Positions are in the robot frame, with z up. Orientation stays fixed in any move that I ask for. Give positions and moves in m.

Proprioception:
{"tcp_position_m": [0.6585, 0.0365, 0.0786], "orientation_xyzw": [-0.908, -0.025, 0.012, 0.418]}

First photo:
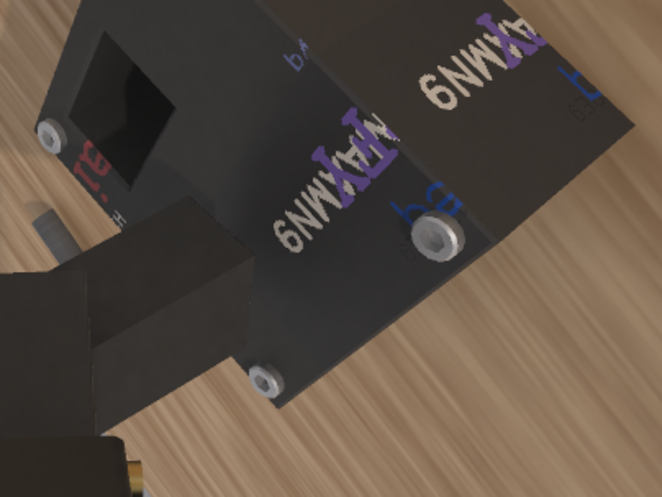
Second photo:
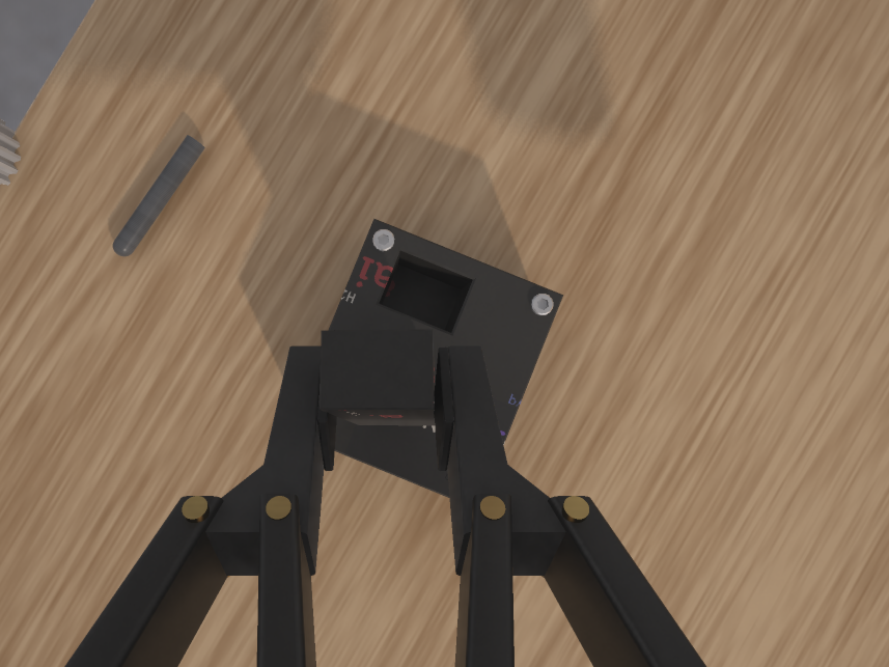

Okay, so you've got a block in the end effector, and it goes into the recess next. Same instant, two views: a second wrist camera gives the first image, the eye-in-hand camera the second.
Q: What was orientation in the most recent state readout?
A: [-0.908, -0.025, 0.012, 0.418]

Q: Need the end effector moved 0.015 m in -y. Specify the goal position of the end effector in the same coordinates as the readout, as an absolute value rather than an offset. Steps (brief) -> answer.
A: Now at [0.6585, 0.0365, 0.0786]
Move by [0.0000, -0.0150, 0.0000]
x: 0.6585 + 0.0000 = 0.6585
y: 0.0365 - 0.0150 = 0.0215
z: 0.0786 + 0.0000 = 0.0786
=> [0.6585, 0.0215, 0.0786]
